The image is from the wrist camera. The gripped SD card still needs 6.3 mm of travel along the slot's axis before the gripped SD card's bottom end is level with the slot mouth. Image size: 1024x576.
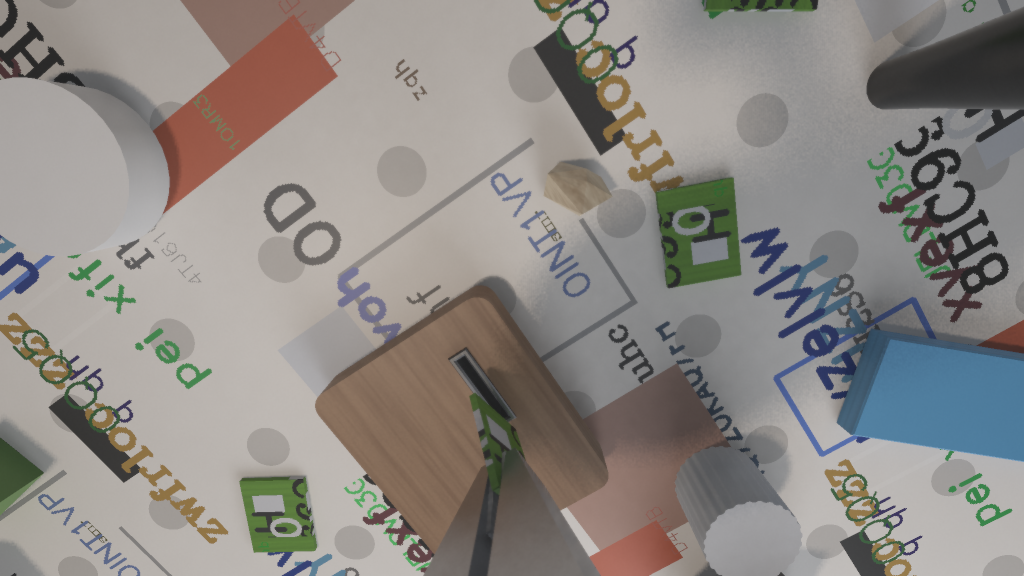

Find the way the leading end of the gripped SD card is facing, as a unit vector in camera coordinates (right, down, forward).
[-0.25, -0.57, 0.78]
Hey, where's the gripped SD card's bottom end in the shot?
(493, 412)
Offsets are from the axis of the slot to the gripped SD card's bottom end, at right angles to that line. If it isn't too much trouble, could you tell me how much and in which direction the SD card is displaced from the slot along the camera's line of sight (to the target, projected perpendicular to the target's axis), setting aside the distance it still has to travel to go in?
4.3 mm away from the camera
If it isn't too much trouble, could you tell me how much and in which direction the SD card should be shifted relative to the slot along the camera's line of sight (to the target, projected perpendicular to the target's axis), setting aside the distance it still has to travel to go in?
4.3 mm toward the camera
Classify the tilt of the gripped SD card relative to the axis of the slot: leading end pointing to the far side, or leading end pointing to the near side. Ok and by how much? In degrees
near side, 19 deg
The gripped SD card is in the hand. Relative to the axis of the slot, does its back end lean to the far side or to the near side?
far side
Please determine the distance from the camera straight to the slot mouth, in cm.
16.4 cm
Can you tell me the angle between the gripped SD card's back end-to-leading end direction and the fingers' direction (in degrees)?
25 deg
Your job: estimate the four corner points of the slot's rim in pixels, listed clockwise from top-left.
(456, 361), (464, 356), (508, 416), (500, 421)
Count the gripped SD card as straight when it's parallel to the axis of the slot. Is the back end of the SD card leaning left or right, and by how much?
Right, 17°
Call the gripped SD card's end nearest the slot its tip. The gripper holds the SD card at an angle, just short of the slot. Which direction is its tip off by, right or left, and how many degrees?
Left, 17 degrees
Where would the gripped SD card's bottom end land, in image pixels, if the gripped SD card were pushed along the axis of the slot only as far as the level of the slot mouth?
(494, 403)
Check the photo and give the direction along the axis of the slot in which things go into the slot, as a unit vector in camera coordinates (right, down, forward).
[0.01, -0.25, 0.97]
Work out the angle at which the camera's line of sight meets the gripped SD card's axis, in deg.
50 deg
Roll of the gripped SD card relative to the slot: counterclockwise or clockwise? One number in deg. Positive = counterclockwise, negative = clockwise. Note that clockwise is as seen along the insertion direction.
0
